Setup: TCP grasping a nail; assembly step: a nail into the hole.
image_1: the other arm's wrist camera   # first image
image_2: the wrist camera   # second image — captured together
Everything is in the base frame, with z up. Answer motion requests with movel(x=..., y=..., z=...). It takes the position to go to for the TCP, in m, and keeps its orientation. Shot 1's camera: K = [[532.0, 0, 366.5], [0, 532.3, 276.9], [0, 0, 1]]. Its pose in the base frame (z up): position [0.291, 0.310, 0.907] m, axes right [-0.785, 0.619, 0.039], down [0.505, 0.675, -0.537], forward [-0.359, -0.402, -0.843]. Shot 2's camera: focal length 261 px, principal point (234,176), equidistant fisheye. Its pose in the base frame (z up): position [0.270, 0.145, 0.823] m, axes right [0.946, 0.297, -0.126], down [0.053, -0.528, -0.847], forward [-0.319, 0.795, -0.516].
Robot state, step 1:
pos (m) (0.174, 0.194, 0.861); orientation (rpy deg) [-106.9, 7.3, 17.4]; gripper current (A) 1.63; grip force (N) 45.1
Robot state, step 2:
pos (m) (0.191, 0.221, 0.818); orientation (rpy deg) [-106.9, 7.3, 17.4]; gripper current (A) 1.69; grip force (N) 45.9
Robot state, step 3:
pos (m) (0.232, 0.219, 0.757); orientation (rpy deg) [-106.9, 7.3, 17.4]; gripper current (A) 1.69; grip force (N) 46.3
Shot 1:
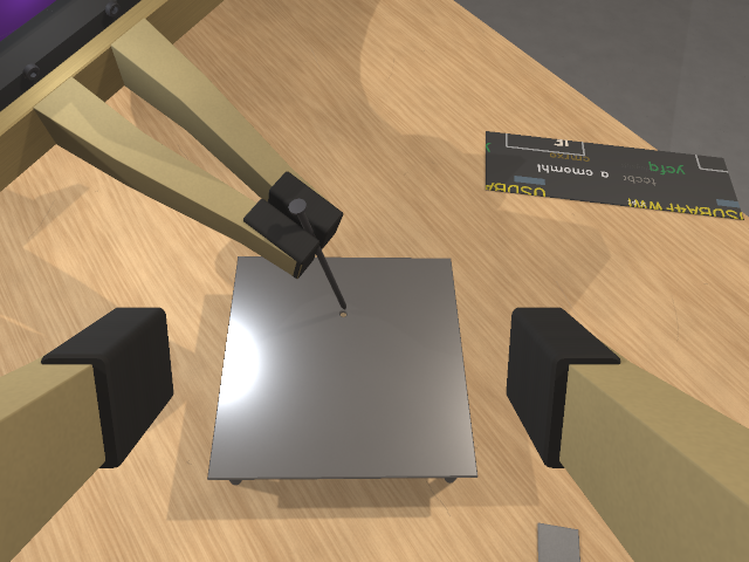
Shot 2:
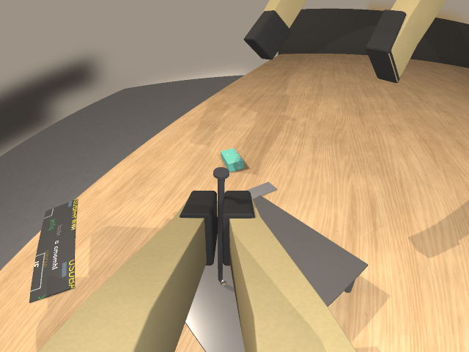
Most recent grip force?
46.3 N
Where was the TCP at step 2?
(0.191, 0.221, 0.818)
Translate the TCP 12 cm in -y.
movel(x=0.232, y=0.099, z=0.757)
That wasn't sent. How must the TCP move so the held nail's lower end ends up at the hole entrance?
movel(x=0.233, y=0.220, z=0.756)
